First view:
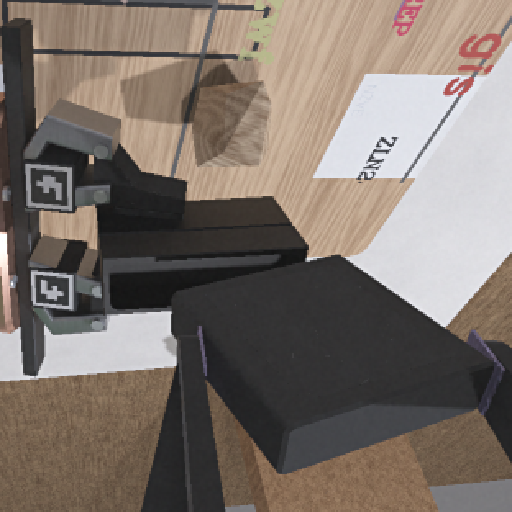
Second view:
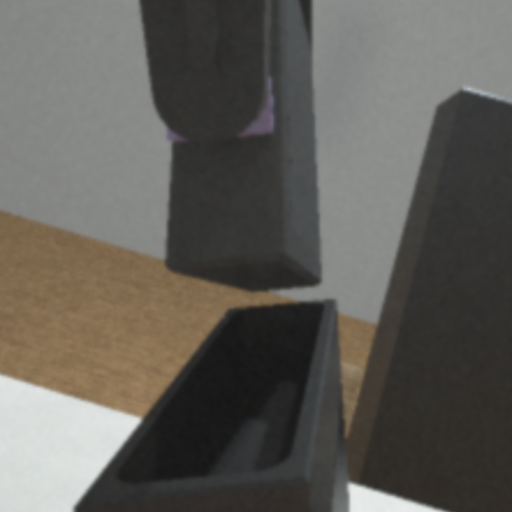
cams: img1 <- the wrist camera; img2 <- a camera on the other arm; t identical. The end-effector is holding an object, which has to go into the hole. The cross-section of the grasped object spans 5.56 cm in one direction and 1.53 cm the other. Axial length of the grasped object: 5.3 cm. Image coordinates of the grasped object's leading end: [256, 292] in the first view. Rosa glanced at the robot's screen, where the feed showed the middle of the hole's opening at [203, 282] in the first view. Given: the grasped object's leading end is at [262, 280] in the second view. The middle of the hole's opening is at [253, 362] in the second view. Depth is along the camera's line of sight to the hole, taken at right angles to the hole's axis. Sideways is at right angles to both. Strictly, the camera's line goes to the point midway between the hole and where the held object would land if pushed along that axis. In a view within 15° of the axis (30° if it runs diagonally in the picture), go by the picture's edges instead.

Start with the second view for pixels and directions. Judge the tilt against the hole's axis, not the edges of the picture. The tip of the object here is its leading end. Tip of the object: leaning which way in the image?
Left
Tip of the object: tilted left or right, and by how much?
Left by 2°
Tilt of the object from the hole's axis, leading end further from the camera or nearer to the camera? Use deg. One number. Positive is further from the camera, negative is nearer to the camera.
-16
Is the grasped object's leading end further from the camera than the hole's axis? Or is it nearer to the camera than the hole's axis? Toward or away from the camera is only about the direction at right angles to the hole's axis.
Further
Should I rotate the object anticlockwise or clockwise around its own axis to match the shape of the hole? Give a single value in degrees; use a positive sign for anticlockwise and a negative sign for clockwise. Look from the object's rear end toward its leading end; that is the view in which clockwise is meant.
0
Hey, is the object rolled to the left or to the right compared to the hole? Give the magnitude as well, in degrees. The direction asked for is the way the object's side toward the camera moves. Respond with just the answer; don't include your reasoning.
0 degrees
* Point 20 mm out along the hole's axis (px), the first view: [218, 322]
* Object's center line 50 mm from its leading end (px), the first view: [380, 408]
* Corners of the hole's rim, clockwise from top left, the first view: [108, 264], [301, 253], [293, 299], [110, 310]
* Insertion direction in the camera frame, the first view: [-0.06, -0.53, 0.85]
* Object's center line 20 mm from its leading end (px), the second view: [261, 161]
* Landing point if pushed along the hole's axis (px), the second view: [264, 331]
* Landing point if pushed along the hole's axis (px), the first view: [249, 278]
